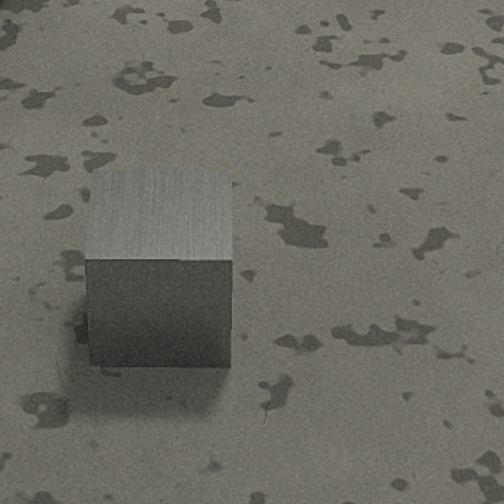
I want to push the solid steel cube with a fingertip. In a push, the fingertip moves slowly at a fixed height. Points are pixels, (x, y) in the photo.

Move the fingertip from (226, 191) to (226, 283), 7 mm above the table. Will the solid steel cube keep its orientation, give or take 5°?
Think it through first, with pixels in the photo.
In the photo, it goes mostly down.
The center of mass is at (161, 267). Projected to the push's height, it's at (161, 295).
The push's line passes right of the center of mass.
Pushing down, right of the center of mass, turns it clockwise.
Answer: No.
